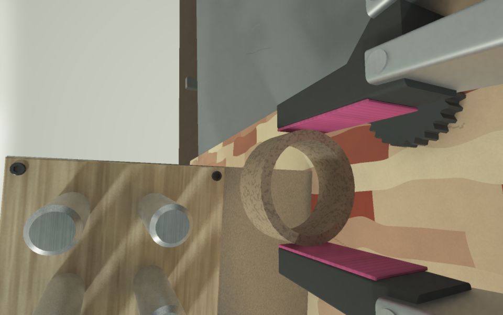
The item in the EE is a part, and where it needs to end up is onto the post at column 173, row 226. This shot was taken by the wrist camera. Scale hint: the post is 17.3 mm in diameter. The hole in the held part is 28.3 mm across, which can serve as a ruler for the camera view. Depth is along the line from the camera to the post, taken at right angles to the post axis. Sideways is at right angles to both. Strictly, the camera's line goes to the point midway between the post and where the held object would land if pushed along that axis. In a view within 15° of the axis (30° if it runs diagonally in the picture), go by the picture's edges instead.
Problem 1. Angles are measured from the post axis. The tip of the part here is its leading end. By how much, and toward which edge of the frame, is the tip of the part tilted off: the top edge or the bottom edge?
4° toward the bottom edge
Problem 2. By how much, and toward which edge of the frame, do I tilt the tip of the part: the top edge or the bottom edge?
4° toward the top edge
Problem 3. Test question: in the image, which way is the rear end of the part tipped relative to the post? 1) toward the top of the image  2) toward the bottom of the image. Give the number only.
1
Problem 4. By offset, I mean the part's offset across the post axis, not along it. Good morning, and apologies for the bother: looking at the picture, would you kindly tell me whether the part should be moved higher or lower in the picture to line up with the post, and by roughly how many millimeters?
Lower, by 28 mm
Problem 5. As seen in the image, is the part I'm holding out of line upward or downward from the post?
upward
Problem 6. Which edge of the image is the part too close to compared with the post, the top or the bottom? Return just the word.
top
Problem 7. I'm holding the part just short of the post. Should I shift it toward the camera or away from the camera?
I should shift it toward the camera.
